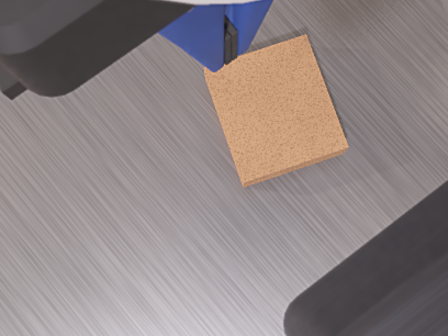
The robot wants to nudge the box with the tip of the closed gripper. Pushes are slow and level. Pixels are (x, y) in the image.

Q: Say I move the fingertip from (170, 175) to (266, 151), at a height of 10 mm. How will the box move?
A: It slides, and turns counterclockwise by about 25° (seen from above).
